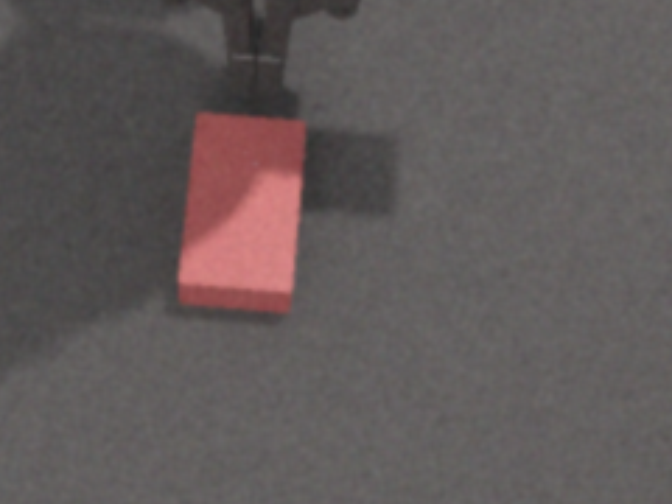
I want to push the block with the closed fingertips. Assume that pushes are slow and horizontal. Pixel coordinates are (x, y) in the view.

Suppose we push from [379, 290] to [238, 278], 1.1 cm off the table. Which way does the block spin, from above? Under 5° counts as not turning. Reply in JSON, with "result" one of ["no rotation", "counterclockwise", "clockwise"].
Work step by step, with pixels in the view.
In the view, it goes mostly left.
The center of mass is at [243, 212]. Projected to the push's height, it's at [243, 207].
The push's line passes below the center of mass.
Pushing left, below the center of mass, turns it clockwise.
Answer: {"result": "clockwise"}
